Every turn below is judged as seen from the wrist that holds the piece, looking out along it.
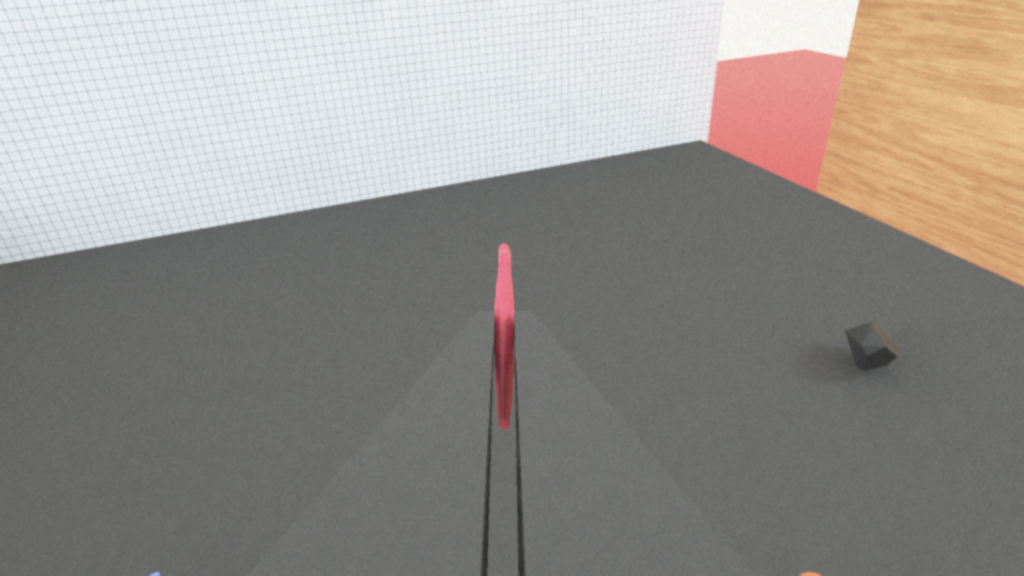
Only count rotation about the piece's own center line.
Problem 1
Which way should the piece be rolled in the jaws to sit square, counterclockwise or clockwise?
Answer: clockwise
